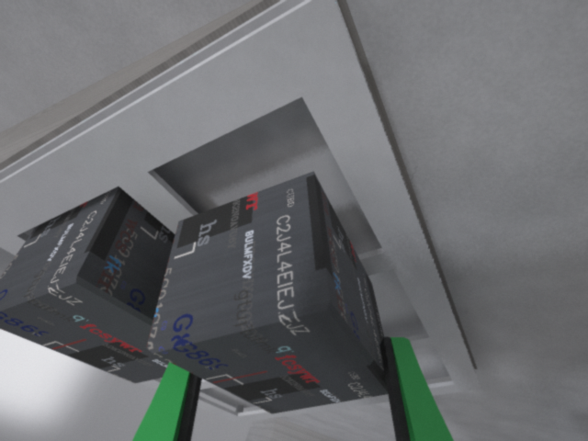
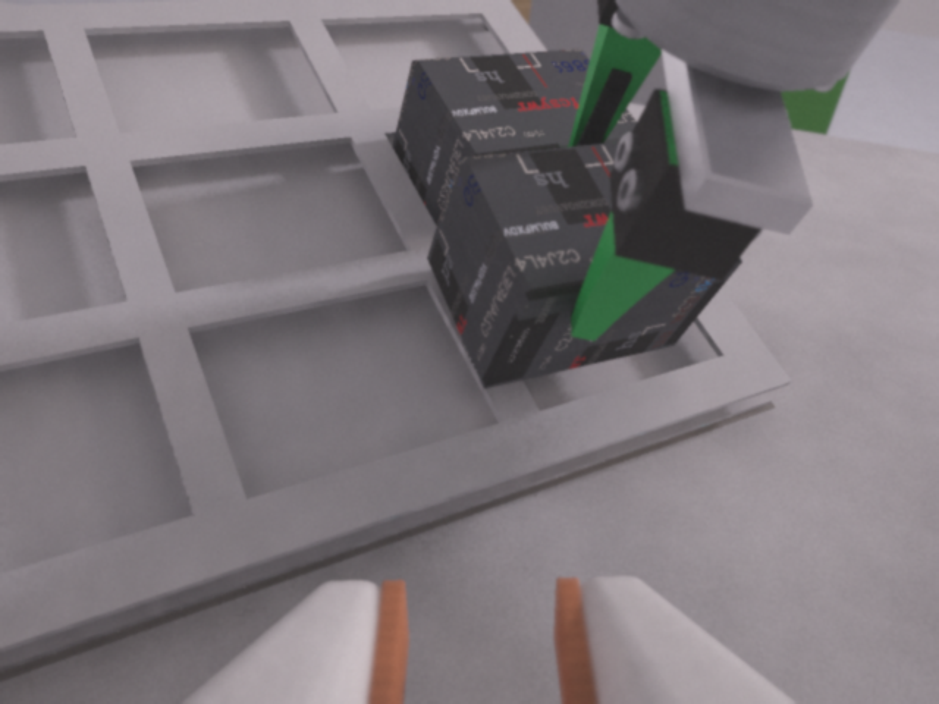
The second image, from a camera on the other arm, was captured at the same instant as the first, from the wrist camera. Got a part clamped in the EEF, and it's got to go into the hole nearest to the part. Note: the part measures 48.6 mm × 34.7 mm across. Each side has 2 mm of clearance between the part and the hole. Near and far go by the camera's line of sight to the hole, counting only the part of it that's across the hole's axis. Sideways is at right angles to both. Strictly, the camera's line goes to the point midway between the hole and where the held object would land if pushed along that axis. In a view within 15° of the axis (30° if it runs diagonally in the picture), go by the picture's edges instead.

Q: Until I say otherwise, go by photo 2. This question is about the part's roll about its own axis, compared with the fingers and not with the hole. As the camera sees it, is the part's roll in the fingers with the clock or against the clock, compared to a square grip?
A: against the clock
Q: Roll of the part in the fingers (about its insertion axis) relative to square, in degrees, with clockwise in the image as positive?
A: -26°
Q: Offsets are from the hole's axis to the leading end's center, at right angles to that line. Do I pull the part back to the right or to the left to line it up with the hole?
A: right
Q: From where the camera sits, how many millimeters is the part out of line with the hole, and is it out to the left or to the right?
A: 10.1 mm, to the left
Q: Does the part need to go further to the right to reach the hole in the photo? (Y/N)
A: Y
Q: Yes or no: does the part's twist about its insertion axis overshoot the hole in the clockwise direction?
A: Yes
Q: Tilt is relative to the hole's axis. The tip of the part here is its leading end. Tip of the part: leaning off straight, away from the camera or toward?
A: Away
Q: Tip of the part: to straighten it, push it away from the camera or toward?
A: Toward
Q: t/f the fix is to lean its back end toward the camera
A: false
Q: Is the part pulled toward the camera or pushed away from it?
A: pulled
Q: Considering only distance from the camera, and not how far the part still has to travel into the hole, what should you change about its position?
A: Move it farther from the camera
